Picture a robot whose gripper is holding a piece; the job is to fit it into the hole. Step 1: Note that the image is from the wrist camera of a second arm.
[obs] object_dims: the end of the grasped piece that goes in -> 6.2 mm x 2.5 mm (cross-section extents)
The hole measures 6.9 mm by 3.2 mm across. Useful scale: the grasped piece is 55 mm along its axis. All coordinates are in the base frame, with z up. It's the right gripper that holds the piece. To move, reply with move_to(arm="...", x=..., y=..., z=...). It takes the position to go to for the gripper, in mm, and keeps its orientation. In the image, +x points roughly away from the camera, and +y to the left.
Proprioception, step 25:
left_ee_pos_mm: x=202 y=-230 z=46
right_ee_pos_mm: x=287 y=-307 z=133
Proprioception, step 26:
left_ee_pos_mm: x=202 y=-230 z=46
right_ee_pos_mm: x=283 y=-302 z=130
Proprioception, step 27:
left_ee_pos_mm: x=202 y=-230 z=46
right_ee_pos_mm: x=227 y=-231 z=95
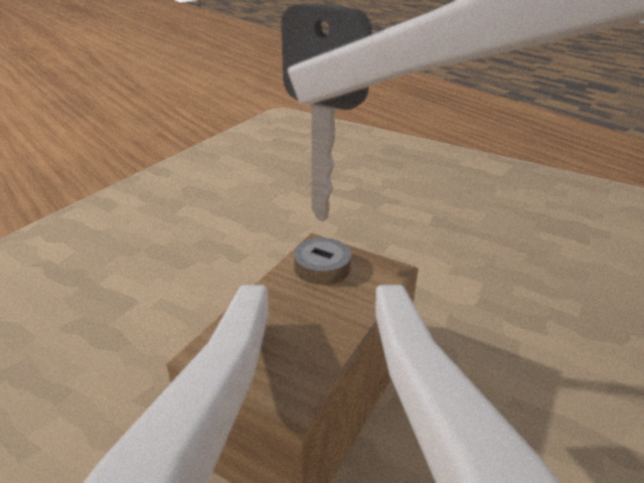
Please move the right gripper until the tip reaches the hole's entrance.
move_to(arm="right", x=227, y=-231, z=83)
